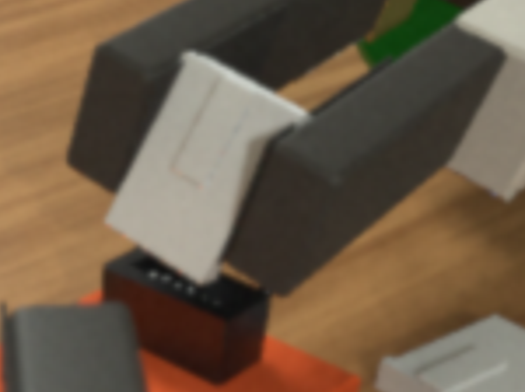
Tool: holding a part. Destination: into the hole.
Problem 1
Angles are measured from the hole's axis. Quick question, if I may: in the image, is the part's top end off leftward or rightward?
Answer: It is off 23° rightward.

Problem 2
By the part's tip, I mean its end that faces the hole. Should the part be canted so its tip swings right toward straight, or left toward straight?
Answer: Right

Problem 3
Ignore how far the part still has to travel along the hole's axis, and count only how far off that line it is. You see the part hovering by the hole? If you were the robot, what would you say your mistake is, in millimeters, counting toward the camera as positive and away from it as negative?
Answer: +5 mm

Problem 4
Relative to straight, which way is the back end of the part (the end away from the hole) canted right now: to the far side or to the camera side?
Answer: Far side

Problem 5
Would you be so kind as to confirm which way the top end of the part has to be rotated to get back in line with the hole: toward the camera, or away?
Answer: Toward

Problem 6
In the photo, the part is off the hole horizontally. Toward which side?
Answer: The left side
